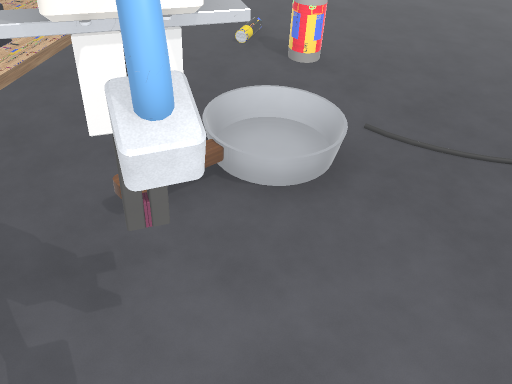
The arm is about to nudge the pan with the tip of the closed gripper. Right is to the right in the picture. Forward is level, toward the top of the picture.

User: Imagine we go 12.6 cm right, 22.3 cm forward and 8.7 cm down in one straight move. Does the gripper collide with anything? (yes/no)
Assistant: yes
